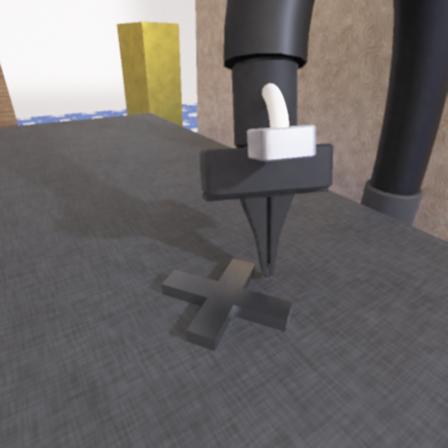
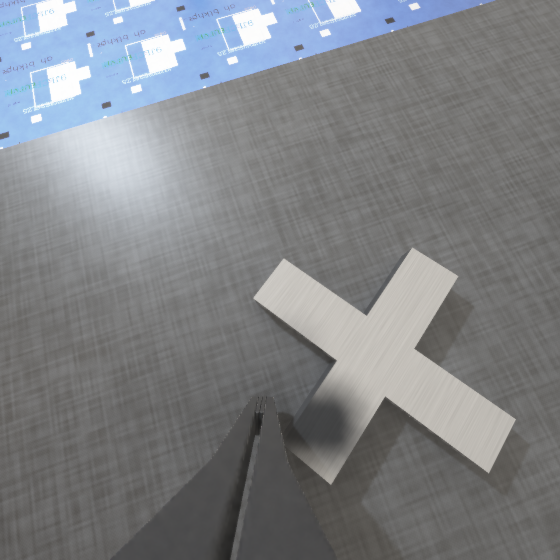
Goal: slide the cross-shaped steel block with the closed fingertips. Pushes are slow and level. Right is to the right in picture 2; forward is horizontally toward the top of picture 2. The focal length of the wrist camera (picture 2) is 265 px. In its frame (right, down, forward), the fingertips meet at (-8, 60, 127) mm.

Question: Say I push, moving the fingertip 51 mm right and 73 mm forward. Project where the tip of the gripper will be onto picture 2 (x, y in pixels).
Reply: (358, 260)

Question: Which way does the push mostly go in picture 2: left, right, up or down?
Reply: up

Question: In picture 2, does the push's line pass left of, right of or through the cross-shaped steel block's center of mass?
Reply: Left of it

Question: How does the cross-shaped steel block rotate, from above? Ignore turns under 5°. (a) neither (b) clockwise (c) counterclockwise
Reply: b
